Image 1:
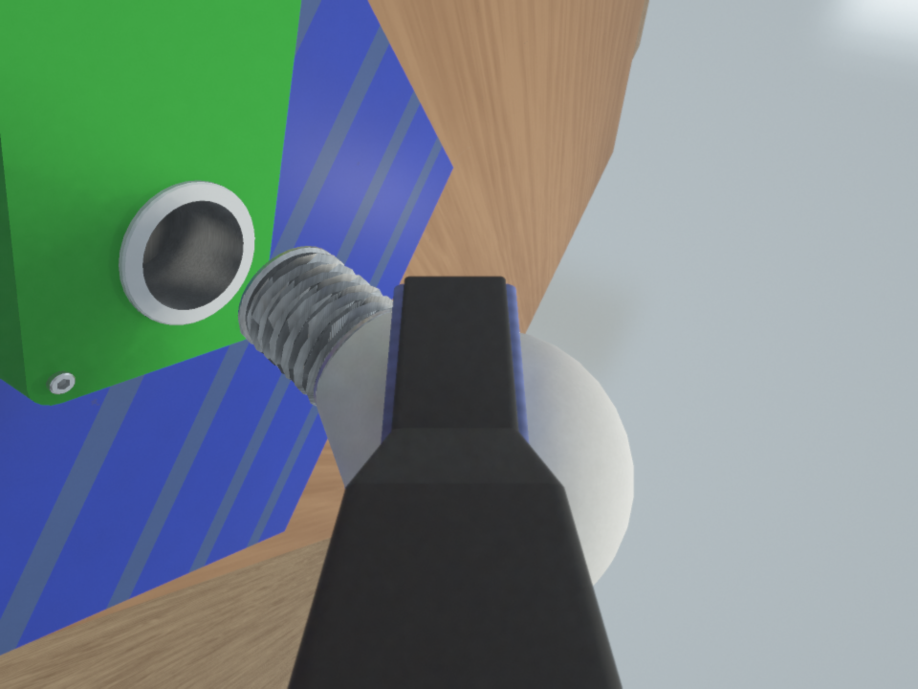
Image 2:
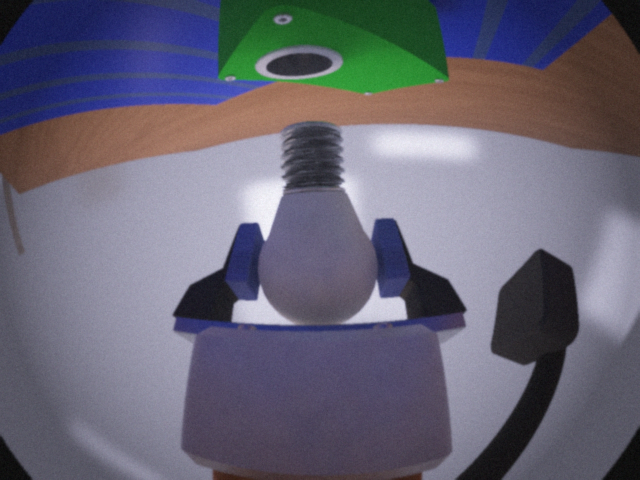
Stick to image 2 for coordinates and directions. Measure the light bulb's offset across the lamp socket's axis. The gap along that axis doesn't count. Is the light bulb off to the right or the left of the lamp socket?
It's off to the right.
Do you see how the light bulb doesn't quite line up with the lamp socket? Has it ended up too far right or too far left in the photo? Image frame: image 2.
It's ended up too far right.
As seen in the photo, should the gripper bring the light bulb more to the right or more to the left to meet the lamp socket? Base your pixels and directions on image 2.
It should bring it more to the left.
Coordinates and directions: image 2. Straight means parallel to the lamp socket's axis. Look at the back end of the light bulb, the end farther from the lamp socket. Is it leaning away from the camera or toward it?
Toward it
